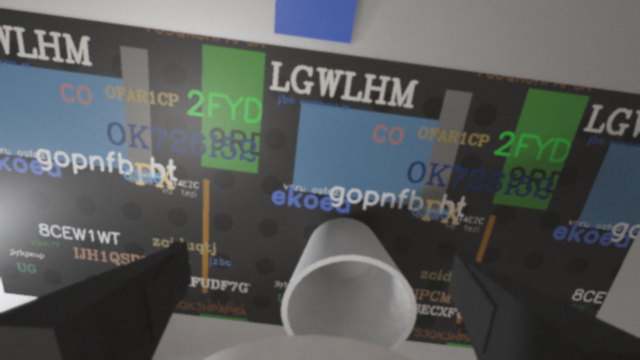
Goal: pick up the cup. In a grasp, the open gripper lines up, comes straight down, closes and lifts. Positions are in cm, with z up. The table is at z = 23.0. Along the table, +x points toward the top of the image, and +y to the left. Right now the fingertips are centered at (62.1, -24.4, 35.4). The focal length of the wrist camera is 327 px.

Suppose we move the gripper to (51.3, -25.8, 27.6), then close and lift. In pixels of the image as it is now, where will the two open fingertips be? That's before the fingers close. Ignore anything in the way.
(272, 330) and (414, 336)

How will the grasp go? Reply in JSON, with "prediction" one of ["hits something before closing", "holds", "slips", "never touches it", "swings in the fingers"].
{"prediction": "slips"}

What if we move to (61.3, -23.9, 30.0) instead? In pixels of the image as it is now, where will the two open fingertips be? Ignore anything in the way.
(222, 219) and (406, 226)

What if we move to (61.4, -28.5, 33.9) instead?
(298, 256) and (532, 266)

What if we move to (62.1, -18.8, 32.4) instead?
(101, 226) and (312, 234)

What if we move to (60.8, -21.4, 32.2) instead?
(160, 247) and (364, 255)
